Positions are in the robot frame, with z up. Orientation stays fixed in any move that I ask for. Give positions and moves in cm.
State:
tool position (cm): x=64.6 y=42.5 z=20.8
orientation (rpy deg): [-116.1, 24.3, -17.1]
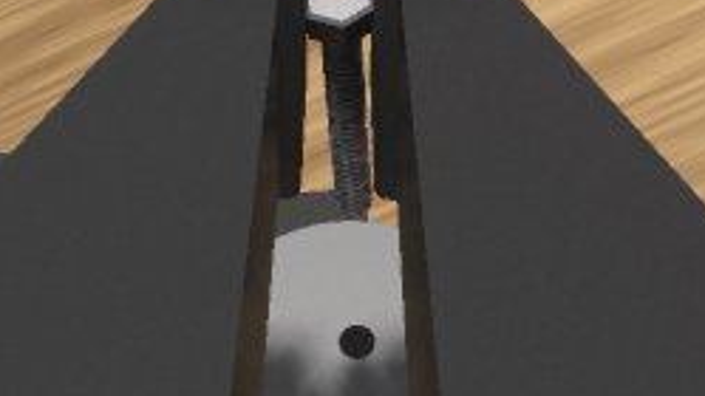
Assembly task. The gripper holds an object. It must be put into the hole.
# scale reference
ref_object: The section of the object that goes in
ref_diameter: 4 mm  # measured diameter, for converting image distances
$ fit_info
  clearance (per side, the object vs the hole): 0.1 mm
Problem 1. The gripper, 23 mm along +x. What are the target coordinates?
x=66.9 y=42.5 z=20.8
